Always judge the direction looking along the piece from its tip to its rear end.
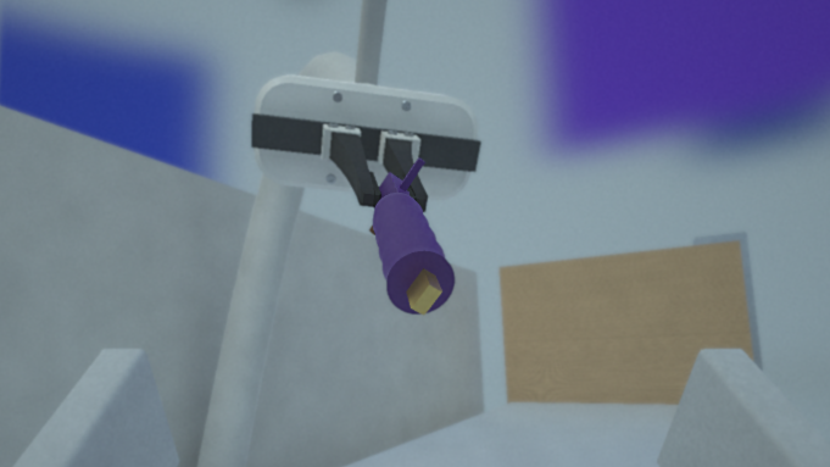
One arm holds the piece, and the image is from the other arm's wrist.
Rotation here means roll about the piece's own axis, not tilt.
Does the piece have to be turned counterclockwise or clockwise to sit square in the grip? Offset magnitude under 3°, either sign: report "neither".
Counterclockwise
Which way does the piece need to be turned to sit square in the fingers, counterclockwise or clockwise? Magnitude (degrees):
Counterclockwise, 27°
